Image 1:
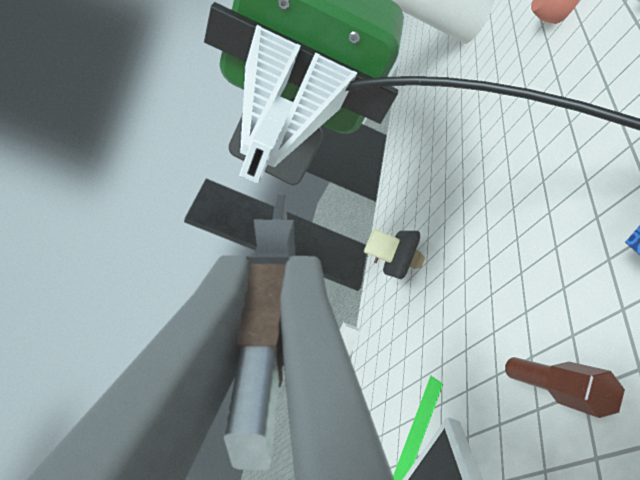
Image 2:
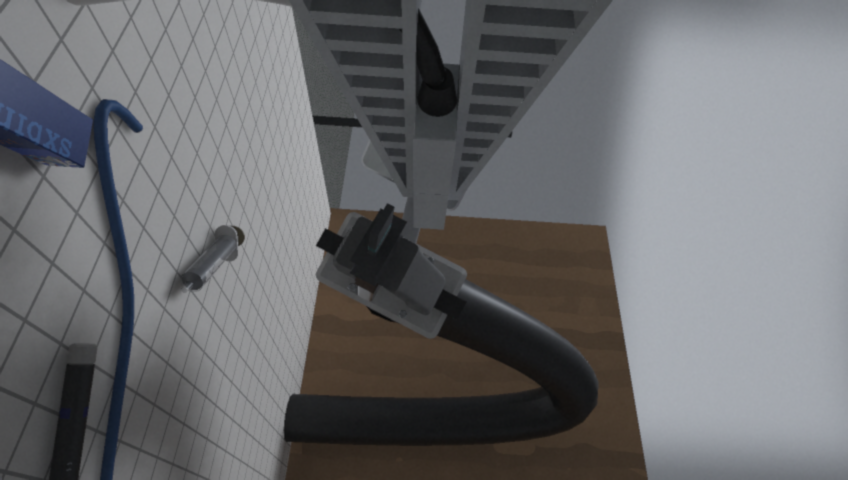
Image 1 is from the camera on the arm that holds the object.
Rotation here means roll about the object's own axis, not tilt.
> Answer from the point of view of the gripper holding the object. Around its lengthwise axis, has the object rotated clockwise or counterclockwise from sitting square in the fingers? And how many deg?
0°
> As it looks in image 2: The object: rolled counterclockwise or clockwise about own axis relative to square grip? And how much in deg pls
0°
